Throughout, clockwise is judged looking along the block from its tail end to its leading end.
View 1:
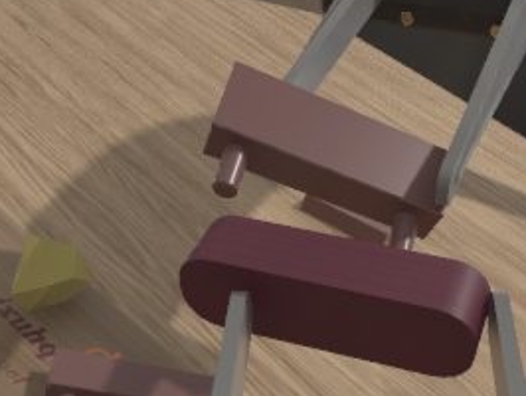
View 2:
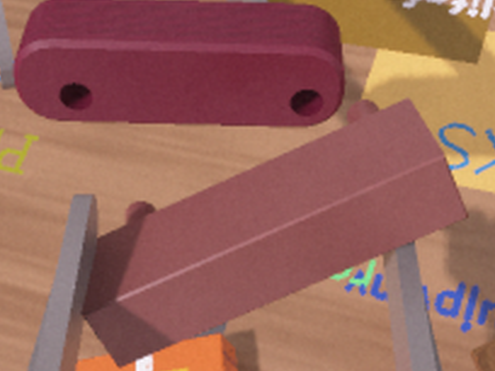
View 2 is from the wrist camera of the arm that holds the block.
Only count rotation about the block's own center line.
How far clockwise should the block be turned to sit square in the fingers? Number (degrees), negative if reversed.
25.6

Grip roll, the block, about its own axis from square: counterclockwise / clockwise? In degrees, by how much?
Counterclockwise, 25.6 degrees

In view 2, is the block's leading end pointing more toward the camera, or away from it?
Away
